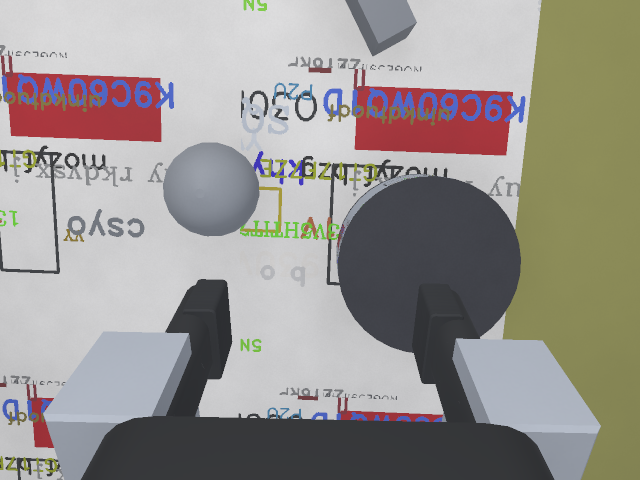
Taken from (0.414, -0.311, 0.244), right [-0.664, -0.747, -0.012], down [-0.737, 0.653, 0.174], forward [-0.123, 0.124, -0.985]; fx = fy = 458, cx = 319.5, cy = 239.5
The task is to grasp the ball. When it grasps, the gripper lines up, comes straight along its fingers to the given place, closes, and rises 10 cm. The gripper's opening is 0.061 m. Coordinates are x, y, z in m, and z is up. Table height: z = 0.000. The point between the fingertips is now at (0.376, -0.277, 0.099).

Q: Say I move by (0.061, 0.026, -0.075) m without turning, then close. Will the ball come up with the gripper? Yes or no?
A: Yes

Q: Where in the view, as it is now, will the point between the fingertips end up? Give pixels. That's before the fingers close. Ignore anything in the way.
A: (199, 205)

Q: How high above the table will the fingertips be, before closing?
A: 0.024 m

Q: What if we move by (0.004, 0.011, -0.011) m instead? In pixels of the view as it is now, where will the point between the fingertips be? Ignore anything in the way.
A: (291, 316)

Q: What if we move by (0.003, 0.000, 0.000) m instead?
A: (316, 308)

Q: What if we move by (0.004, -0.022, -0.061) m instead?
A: (355, 232)

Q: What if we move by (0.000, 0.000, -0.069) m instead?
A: (323, 266)
